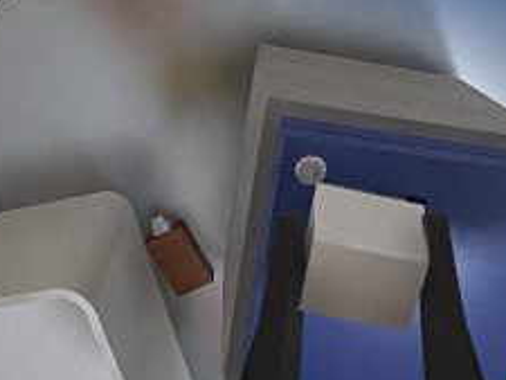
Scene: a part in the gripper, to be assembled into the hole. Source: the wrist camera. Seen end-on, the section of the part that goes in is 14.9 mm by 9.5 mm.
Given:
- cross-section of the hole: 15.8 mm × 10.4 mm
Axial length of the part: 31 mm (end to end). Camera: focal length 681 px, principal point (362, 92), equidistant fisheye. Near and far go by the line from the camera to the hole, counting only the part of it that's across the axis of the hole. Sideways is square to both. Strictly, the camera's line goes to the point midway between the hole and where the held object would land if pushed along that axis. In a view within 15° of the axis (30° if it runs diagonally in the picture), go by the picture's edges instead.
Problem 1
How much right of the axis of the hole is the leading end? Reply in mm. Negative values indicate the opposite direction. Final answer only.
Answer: -3.1
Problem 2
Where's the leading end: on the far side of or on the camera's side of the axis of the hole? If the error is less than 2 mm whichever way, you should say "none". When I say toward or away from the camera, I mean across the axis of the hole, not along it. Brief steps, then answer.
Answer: Leading end at (362, 213), hole at (383, 218)
Gap along the axis ≈ 2.9 mm
Pushed straight in, it lands at (359, 207)
Its miss has a component of 20.3 px towards the camera
Scale that way ≈ 4.79 px/mm
Offset = 20.3 / 4.79 = 4.2 mm
=> camera's side
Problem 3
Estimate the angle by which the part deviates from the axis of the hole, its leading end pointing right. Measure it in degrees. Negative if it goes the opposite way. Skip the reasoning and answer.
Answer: +8
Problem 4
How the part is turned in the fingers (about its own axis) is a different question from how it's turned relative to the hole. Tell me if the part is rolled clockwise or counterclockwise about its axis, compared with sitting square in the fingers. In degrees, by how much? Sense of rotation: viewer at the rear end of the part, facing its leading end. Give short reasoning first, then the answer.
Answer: Across its leading end, its midline runs from (324, 205) to (399, 221)
Square in the fingers, that would run from (323, 213) to (400, 213)
So it's rolled about 13° clockwise
=> 13° clockwise
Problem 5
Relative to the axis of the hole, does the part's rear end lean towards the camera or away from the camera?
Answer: towards
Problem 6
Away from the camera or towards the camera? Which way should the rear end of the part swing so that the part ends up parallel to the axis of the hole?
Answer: away
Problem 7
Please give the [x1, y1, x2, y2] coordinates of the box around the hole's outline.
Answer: [337, 188, 428, 247]
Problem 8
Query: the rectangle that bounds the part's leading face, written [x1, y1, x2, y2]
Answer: [319, 182, 405, 243]
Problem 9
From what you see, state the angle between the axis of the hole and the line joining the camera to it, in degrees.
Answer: 26
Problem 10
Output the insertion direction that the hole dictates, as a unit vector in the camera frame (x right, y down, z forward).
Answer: [-0.17, -0.21, 0.96]
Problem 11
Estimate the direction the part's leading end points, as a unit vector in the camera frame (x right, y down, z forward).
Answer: [0.00, -0.17, 0.99]
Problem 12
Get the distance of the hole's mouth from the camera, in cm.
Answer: 13.0 cm
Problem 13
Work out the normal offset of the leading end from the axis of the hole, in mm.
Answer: 5.2
